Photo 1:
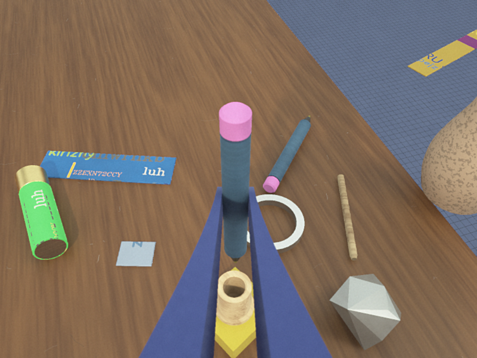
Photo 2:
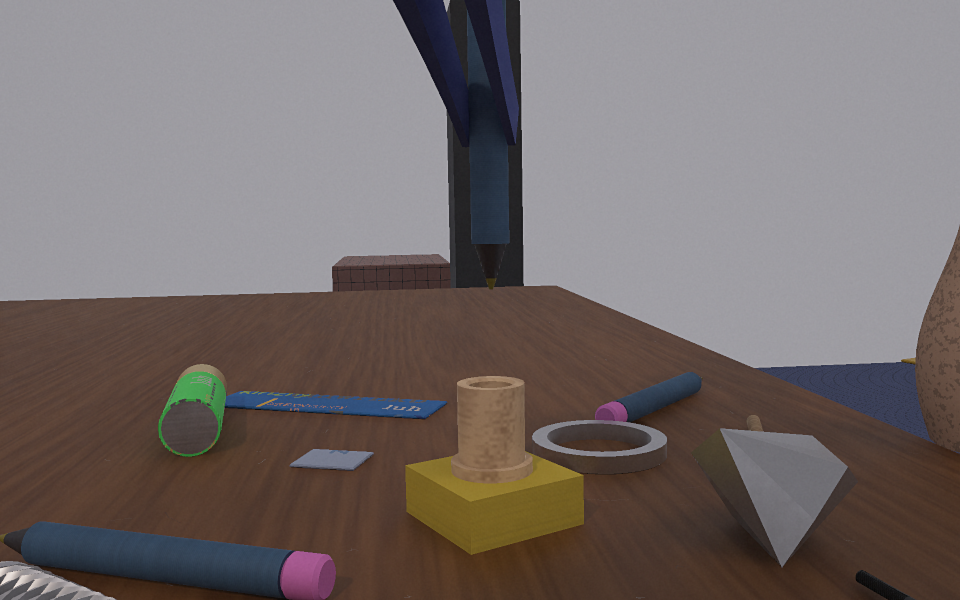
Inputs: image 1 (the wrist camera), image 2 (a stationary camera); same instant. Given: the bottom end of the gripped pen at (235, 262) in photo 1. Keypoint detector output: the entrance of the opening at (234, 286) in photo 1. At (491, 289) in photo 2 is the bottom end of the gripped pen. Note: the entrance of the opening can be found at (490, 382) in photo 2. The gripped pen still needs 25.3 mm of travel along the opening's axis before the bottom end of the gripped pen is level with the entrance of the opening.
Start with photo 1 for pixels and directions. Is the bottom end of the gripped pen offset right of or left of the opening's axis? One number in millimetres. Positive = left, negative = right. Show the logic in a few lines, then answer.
Lower end at (235, 262), opening at (234, 286)
Gap along the axis ≈ 25.3 mm
Pushed straight in, it lands at (235, 287)
Its miss has a component of 1.3 px right
Scale that way ≈ 1.93 px/mm
Offset = 1.3 / 1.93 = 0.7 mm
=> -0.7
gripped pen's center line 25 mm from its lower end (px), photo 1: (235, 232)
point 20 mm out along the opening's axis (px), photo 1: (234, 266)
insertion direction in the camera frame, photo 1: [0.00, 0.65, 0.76]
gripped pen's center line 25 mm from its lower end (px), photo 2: (489, 194)
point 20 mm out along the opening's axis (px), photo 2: (489, 309)
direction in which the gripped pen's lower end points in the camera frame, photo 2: [0.02, 0.99, 0.10]
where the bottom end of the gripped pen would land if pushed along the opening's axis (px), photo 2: (492, 383)
